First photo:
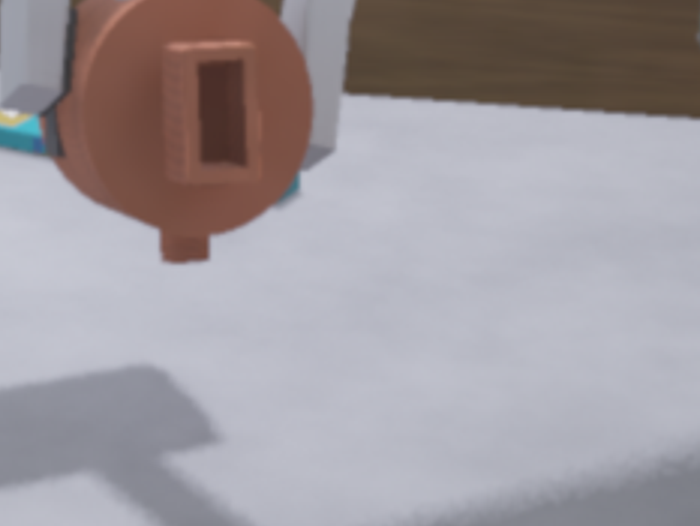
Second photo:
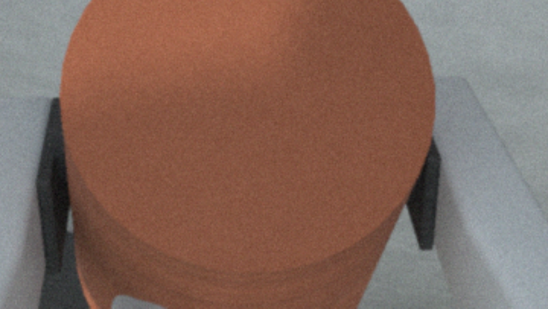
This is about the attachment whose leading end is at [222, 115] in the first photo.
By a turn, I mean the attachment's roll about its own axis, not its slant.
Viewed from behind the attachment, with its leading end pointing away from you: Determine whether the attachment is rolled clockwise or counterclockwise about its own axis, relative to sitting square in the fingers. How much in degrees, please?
clockwise, 15°

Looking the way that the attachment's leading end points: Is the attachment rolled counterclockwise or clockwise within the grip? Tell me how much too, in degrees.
clockwise, 15°

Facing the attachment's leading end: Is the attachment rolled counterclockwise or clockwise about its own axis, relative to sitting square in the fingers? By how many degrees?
counterclockwise, 15°
